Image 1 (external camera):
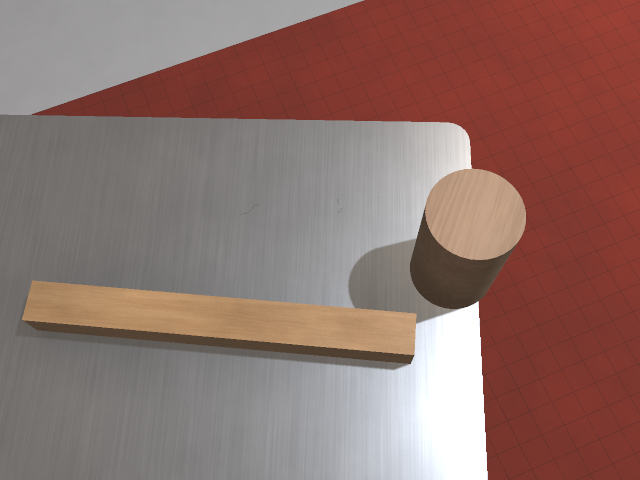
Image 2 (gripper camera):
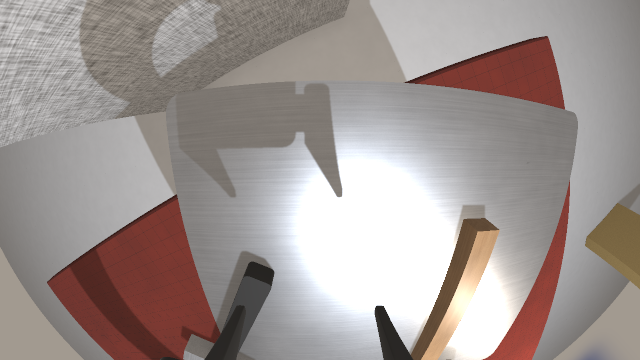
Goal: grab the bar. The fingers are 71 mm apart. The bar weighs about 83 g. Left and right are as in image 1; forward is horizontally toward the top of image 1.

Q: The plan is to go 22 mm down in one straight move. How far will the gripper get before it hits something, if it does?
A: All the way
